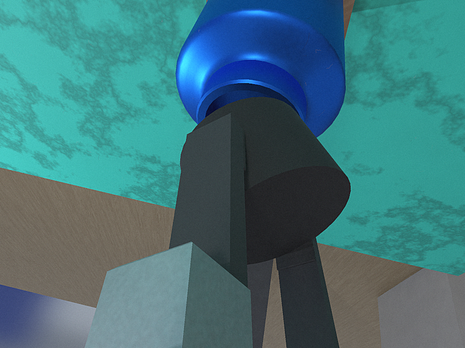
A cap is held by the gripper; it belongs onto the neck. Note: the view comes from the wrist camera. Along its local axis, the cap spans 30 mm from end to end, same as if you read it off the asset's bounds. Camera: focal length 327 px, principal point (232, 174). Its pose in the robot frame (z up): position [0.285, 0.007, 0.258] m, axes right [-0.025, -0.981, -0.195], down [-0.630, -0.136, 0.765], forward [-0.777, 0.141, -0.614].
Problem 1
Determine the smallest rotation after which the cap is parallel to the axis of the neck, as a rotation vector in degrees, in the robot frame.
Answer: [-31, -2, 0]
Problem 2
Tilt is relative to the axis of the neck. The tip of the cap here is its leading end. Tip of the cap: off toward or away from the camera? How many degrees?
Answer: Away, 8°
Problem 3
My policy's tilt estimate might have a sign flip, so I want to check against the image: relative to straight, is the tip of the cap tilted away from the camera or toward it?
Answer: The tip is tilted away from the camera.
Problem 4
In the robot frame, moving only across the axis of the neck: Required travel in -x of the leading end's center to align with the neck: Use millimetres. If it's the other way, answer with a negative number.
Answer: 0
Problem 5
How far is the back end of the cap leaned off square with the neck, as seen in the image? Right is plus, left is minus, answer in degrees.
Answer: 30°
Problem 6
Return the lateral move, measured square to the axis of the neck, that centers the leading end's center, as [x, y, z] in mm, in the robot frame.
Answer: [0.0, 0.0, 0.0]
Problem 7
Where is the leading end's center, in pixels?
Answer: (242, 151)
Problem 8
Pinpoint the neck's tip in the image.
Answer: (248, 127)
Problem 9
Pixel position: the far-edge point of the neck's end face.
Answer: (240, 160)
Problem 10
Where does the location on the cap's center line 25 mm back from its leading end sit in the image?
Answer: (273, 208)
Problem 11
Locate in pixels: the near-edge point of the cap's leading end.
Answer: (251, 96)
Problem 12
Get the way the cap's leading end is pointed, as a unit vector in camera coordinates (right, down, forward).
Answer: [-0.34, -0.70, 0.63]
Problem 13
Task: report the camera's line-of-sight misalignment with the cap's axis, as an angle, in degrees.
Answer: 48 deg
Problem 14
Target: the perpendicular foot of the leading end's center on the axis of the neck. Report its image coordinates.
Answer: (242, 151)
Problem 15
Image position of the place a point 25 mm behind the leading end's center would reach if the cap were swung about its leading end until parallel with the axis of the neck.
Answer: (227, 214)
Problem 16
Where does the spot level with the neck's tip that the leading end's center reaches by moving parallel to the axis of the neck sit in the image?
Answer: (248, 127)
